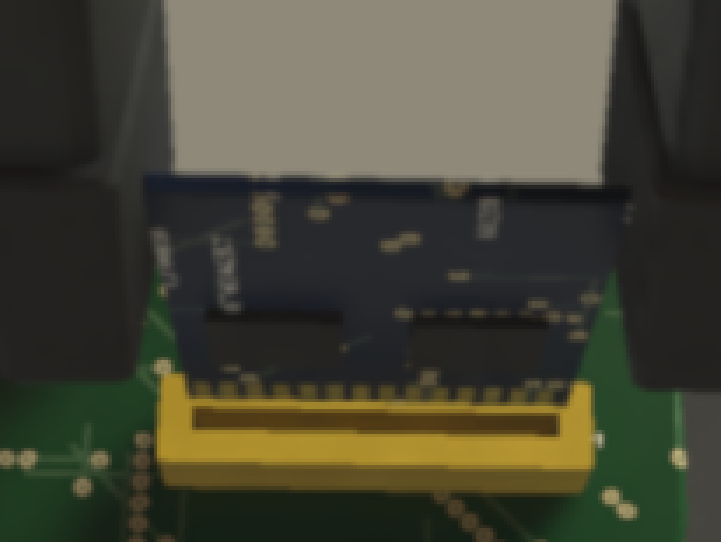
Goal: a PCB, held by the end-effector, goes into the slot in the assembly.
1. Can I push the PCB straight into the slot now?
Yes. It's lined up and straight, so guide it straight in.
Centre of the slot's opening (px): (376, 421)
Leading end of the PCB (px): (379, 393)
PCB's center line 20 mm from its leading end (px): (384, 293)
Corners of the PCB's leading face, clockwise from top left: (189, 380), (566, 388), (567, 407), (188, 399)
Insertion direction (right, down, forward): [-0.05, 0.39, 0.92]
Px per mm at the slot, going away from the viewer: 11.8
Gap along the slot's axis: 6.5 mm
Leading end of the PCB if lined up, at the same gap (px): (378, 394)
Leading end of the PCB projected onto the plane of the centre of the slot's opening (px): (377, 421)
